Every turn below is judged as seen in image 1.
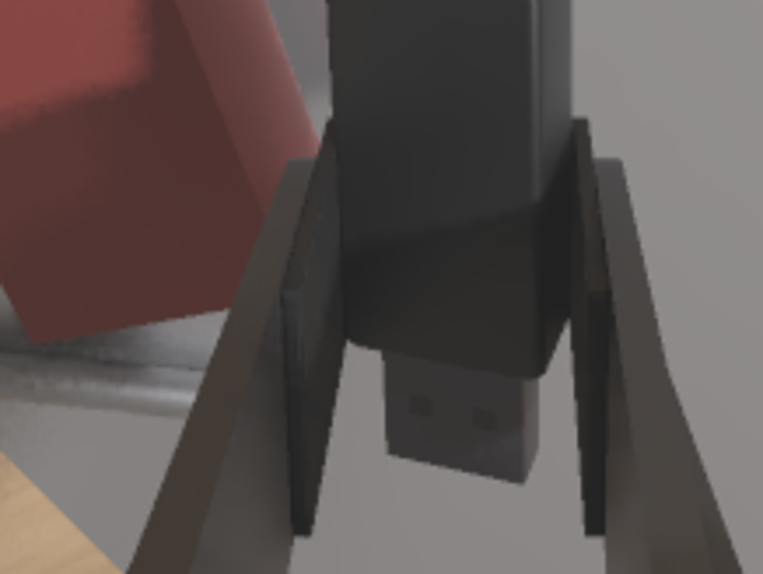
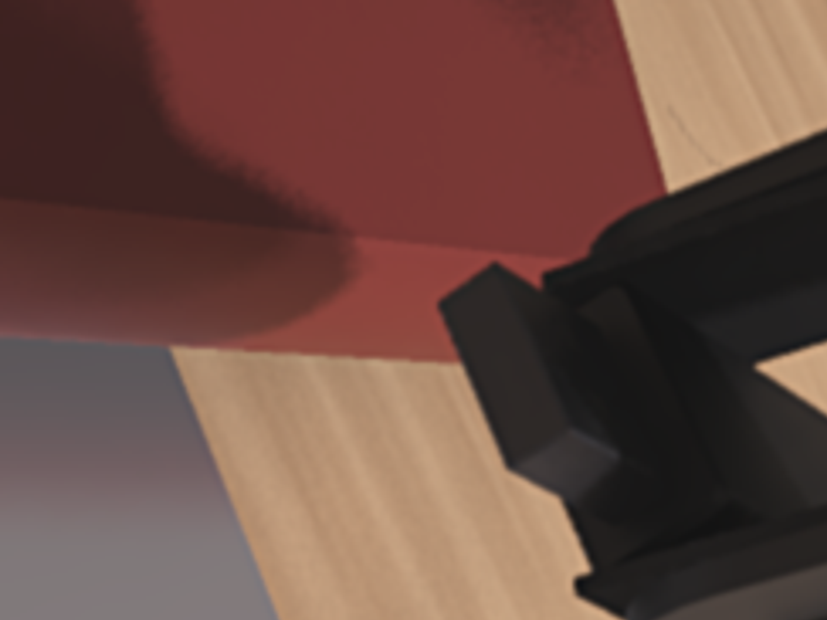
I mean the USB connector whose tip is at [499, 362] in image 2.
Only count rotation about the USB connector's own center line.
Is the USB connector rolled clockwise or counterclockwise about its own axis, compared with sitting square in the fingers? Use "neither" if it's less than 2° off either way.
clockwise
